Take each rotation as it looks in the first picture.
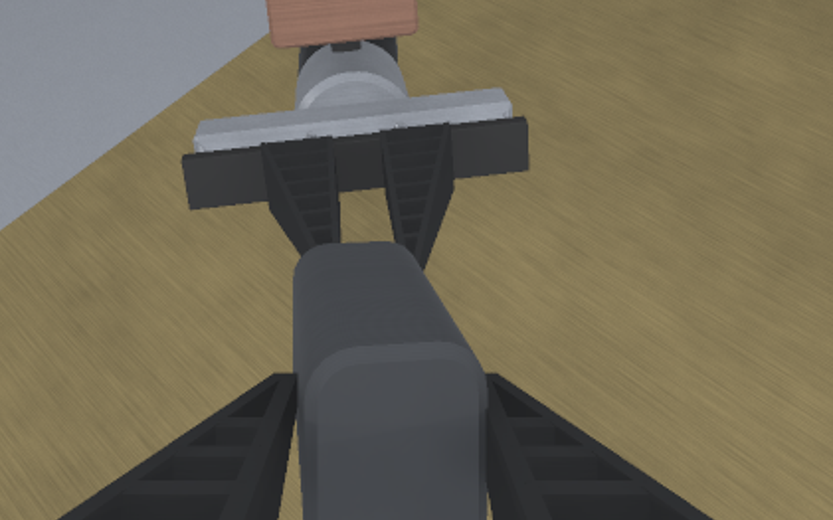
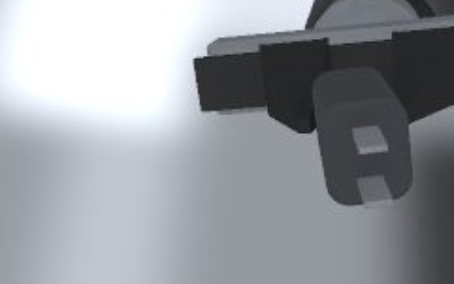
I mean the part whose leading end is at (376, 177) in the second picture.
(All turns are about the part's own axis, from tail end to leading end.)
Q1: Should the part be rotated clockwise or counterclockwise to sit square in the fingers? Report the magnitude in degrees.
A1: 0°
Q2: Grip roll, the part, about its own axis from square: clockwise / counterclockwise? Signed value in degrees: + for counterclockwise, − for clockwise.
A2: 0
